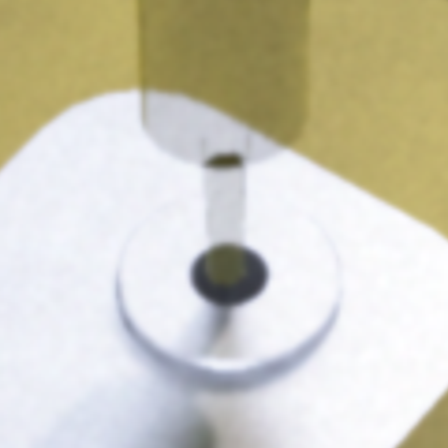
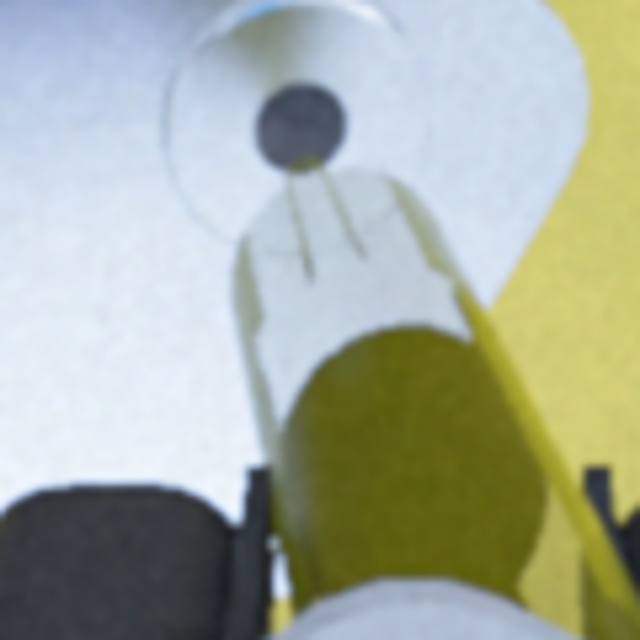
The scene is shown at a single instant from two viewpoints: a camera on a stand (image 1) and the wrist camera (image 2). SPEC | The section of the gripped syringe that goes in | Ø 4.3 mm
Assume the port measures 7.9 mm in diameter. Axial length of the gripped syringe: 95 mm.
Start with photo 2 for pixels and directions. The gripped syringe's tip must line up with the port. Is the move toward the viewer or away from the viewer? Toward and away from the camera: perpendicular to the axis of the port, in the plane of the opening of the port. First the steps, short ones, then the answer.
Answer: Photo 2: tip at [305, 179], port at [301, 128]
Photo 1: tip at [226, 272], port at [229, 274]
Let g be the gap along the axis, d the offset away from photo 2's camera, and s the offset to the right in photo 2
s ≈ -0.8 mm
In photo 2 it looks 3.7 mm out along the axis: 0.44 g + 0.9 d + 0.01 s = 3.7
In photo 1 it looks 0.2 mm out along the axis: 0.62 g - 0.77 d + 0.16 s = 0.2
Solving: g = 3.5 mm, d = 2.4 mm
Final answer: toward
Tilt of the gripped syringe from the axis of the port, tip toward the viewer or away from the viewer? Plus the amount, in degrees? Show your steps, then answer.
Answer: If it were straight, the gripped syringe would be seen about 28° from end-on
It's seen about 20° from end-on
Its tail end leans 28 - 20 = 8° toward the viewer, so its tip points away from the viewer
Final answer: 8° away
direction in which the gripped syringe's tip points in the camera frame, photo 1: [0.01, 0.75, 0.66]
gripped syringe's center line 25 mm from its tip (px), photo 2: [351, 310]
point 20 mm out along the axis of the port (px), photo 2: [340, 256]
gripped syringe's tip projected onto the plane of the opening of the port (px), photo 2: [299, 159]
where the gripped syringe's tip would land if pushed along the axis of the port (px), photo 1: [226, 295]
